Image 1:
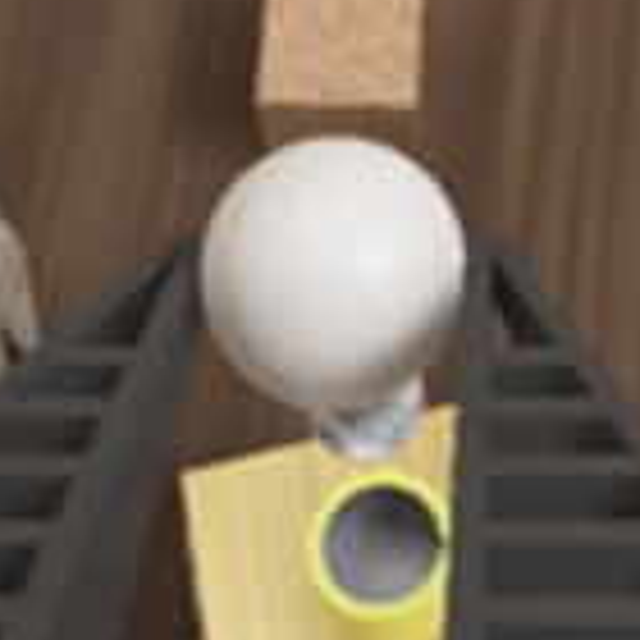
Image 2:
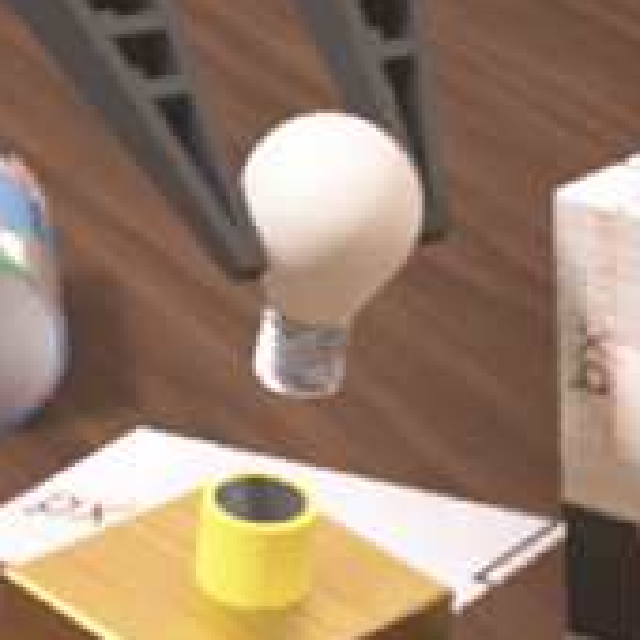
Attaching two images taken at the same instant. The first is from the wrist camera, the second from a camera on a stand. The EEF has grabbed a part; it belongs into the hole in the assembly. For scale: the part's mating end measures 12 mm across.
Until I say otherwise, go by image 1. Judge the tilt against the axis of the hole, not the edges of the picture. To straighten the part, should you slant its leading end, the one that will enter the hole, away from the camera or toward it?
away
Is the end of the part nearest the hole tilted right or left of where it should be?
right
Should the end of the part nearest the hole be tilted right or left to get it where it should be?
left
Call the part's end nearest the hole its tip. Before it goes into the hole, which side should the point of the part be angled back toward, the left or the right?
It should be angled back toward the left.
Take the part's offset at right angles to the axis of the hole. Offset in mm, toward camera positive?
-5 mm
